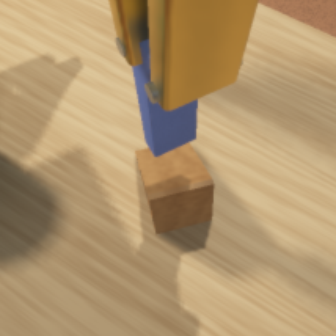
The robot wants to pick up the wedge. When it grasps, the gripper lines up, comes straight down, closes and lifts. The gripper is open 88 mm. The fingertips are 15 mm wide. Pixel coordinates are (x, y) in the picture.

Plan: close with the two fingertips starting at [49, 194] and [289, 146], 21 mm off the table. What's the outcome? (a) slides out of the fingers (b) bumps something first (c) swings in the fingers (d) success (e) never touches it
d
